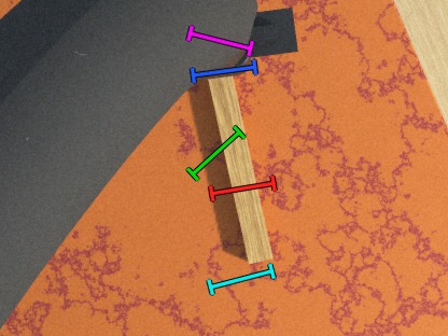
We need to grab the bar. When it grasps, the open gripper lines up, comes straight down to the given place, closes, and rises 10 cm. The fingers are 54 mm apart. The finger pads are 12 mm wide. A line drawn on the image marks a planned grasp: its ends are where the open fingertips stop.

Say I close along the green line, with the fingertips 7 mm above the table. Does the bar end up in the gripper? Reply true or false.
false
